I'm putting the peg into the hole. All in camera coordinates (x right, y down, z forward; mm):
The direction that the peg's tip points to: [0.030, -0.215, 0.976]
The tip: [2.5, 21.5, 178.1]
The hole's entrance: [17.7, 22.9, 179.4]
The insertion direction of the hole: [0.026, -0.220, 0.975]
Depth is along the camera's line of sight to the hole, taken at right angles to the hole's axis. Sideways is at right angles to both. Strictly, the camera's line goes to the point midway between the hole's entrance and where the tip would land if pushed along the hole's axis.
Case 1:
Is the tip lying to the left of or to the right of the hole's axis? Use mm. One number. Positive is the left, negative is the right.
14.9

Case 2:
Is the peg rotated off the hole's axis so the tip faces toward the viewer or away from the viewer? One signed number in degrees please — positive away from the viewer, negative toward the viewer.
0

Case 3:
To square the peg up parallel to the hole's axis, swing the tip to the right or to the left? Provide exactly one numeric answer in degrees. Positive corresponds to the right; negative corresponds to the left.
0

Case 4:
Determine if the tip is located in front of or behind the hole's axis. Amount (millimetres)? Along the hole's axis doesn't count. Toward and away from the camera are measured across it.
3.1 mm in front
